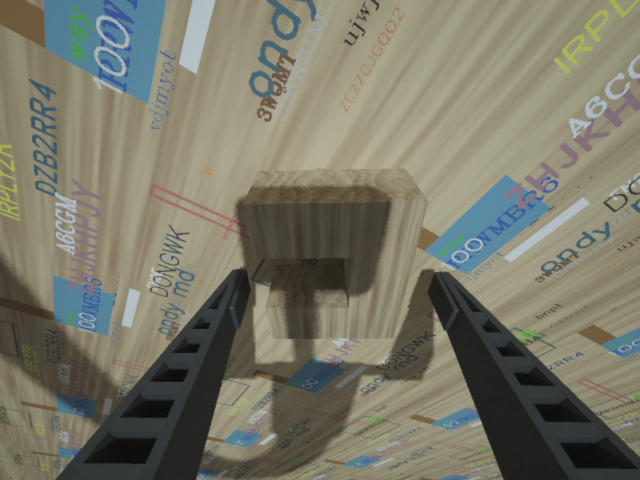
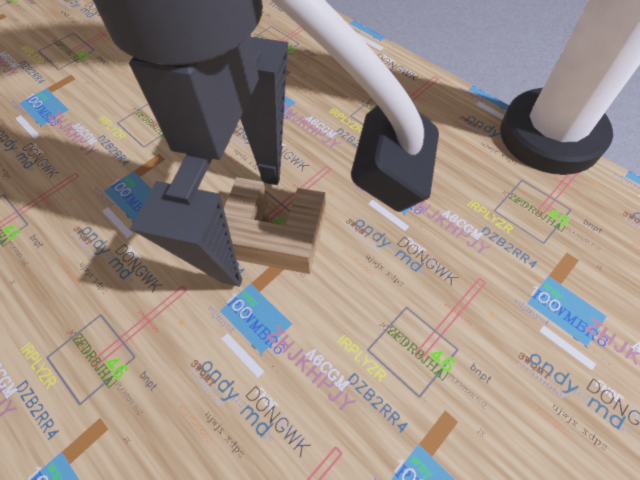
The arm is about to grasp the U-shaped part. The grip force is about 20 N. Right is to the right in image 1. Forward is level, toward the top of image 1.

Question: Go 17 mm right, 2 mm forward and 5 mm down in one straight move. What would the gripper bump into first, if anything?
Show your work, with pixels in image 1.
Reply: Path of the gripper's tip: (339, 281) to (374, 271)
Height above the table: 11 mm to 6 mm
After 12 mm, a finger hits the U-shaped part at (265, 308).
Answer: The U-shaped part
